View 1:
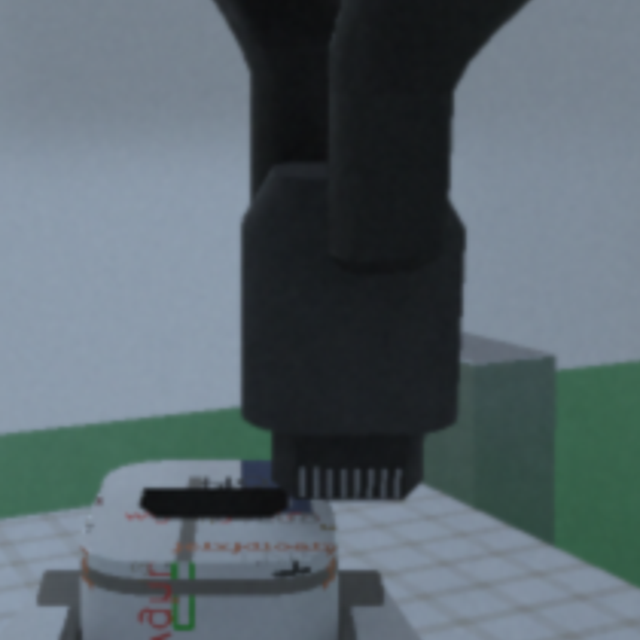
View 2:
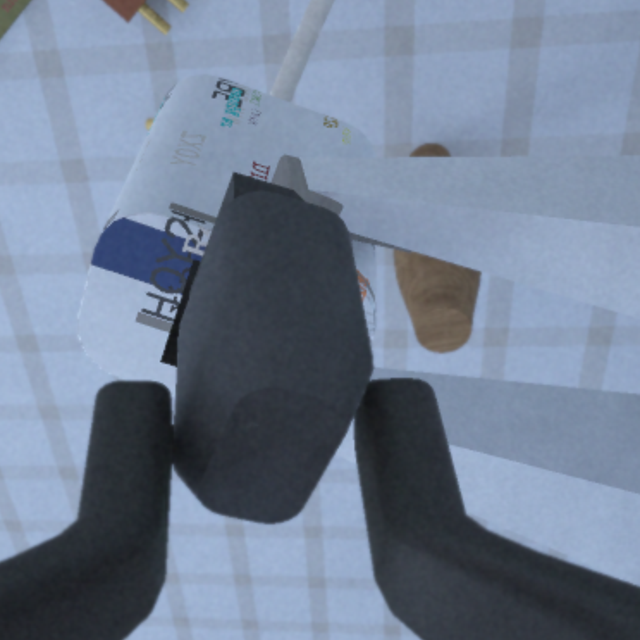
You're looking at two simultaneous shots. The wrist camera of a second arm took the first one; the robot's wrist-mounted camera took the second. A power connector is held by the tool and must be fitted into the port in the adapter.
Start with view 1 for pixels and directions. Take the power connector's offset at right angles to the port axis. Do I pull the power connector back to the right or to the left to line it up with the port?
left

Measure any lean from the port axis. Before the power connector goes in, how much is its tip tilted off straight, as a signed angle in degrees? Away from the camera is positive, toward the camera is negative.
+7.9°

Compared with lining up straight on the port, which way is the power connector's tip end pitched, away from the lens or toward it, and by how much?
Away from the lens, 7.9°

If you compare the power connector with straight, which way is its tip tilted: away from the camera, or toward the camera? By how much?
Away from the camera, 7.9 degrees
